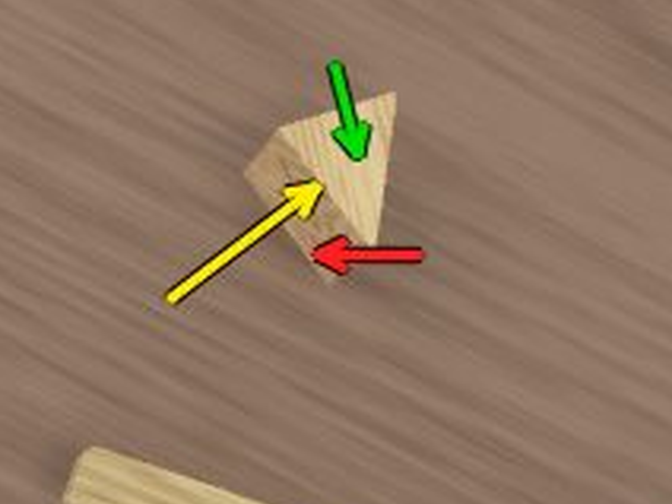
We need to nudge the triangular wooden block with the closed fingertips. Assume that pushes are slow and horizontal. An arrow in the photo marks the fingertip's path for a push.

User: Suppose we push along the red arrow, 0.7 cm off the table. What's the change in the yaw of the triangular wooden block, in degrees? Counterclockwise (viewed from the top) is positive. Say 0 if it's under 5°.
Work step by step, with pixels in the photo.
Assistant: The push goes from (418, 255) to (318, 254).
In the photo, it goes mostly left.
The center of mass is at (326, 180). Projected to the push's height, it's at (313, 193).
The push's line passes below the center of mass.
Pushing left, below the center of mass, turns it clockwise.
Answer: -39
